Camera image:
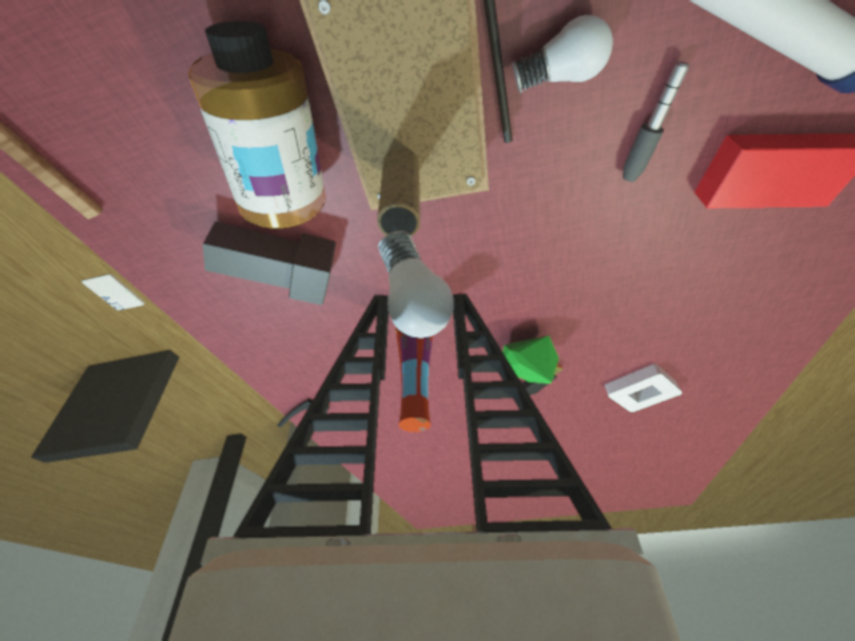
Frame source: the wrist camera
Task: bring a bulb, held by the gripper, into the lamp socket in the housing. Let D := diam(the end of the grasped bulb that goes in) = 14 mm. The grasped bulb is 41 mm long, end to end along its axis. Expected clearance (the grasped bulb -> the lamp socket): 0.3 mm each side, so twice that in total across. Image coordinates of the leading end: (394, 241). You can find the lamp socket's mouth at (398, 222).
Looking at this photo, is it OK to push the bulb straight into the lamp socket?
No. Tilt the bulb's back end 22° left and 14° closer to the camera, pivoting on its leading end. Move the bulb 1.4 mm right and 4.8 mm closer to the camera. Then guide it straight in.
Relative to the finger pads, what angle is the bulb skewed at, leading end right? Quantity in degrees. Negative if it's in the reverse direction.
-20
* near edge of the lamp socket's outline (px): (399, 206)
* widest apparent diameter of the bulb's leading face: 34 px
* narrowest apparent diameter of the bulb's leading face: 20 px
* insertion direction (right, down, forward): [-0.02, -0.76, 0.65]
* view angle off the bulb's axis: 56°
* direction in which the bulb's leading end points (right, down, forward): [-0.36, -0.85, 0.38]
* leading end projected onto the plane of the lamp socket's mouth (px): (394, 232)
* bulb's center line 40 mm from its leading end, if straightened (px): (390, 319)
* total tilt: 25°
